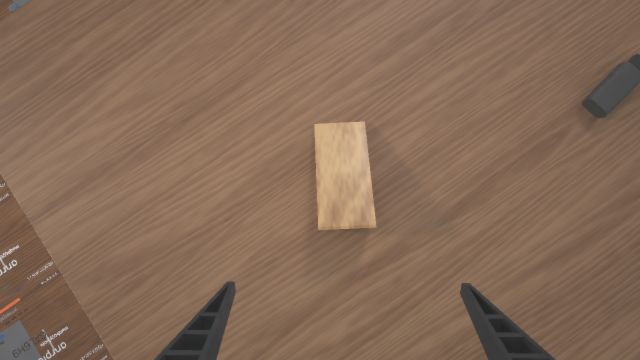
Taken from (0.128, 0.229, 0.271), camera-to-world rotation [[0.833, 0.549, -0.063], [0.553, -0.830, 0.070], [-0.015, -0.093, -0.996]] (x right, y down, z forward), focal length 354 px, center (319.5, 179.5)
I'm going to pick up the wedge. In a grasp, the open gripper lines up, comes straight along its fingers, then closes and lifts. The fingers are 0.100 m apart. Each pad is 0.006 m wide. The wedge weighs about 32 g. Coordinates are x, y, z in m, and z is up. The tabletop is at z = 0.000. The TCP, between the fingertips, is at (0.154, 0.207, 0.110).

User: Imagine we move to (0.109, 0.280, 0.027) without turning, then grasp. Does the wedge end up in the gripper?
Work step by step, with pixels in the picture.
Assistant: Open fingertips: (271, 137) and (414, 137)
Their height above the table: 0.027 m
Way in: clear.
Between the pads: nothing. They close 0.020 m to the side of it.
Answer: No
